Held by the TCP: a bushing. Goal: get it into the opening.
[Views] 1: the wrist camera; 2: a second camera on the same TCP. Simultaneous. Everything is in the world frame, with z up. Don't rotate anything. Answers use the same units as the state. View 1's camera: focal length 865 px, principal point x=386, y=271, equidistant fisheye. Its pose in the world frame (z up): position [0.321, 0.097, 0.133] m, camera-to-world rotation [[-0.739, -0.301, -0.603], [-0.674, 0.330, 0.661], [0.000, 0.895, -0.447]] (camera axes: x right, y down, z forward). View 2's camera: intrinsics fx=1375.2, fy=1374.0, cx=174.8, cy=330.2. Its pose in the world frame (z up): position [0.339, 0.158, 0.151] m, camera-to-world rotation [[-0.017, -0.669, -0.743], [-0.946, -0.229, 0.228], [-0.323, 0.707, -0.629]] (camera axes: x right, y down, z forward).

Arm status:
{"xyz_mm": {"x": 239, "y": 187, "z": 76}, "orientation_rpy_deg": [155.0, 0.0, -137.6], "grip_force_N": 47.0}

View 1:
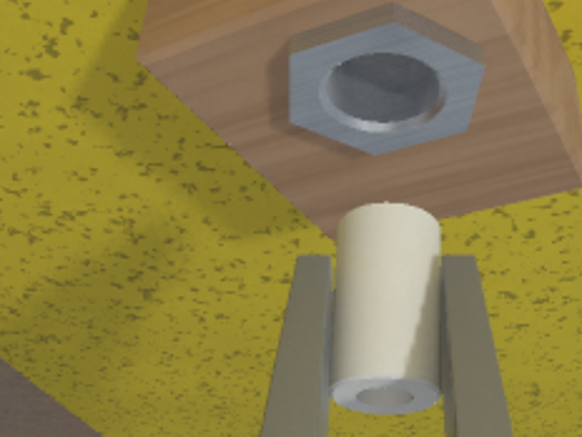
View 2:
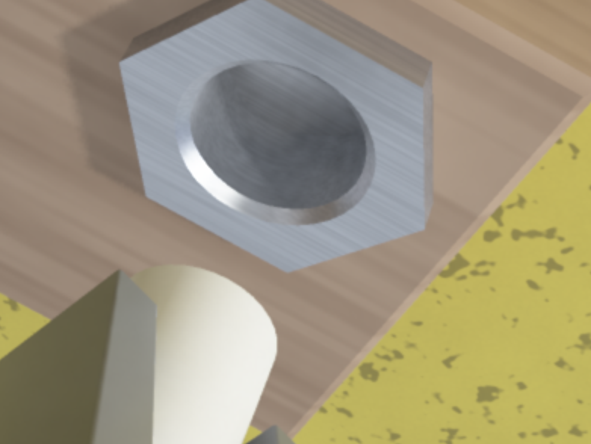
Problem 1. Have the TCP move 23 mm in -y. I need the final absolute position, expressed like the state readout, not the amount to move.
{"x": 239, "y": 164, "z": 76}

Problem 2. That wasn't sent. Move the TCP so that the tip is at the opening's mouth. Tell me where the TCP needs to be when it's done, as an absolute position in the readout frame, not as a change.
{"x": 240, "y": 187, "z": 49}
